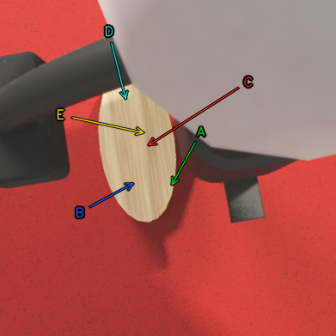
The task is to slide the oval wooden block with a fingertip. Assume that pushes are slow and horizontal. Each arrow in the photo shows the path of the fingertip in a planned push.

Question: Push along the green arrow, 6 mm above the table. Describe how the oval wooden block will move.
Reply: It slides, and turns clockwise by about 20° (seen from above).
